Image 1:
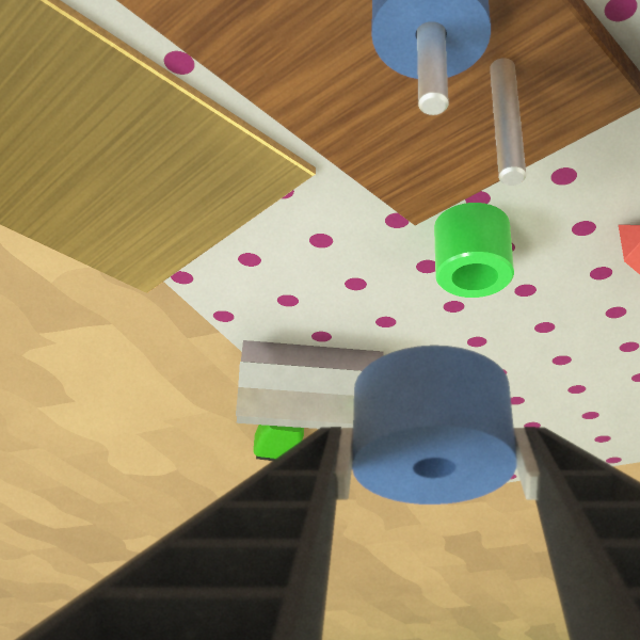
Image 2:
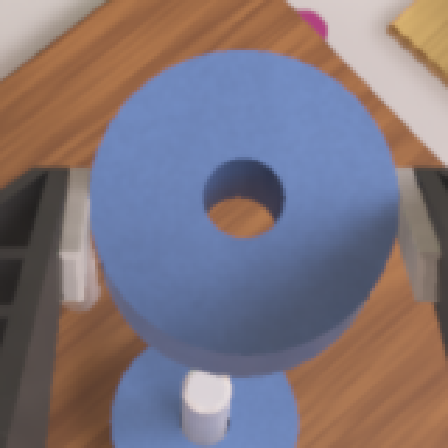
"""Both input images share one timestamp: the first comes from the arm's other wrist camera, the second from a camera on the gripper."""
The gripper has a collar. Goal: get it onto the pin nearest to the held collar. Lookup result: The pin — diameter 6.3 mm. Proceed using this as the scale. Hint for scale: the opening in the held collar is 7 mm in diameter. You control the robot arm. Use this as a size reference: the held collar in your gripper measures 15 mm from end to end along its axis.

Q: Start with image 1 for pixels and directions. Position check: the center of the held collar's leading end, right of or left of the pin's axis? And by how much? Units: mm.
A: Left, 2.0 mm
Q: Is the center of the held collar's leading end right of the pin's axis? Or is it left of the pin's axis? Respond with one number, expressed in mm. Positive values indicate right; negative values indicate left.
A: -2.0
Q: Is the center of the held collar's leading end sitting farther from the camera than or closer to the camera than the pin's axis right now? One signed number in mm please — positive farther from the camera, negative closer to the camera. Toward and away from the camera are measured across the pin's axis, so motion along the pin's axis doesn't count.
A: 0.1
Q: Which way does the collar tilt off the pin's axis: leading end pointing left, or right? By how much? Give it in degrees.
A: Left, 0.6 degrees
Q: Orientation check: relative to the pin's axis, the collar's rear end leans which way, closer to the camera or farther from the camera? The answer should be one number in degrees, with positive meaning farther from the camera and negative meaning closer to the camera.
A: -5.0
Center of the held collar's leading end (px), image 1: (431, 389)
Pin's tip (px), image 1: (433, 106)
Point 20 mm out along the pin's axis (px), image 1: (436, 178)
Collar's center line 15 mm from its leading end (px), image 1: (434, 467)
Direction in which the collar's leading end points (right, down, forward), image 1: [-0.01, -0.80, 0.60]
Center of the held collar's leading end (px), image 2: (239, 234)
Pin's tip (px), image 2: (207, 388)
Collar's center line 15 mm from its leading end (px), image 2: (244, 198)
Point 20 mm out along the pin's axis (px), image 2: (209, 352)
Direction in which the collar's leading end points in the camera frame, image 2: [0.01, 0.34, 0.94]
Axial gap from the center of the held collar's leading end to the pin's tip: 67.3 mm
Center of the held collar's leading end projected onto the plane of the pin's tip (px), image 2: (222, 386)
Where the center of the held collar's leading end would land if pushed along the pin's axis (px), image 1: (424, 107)
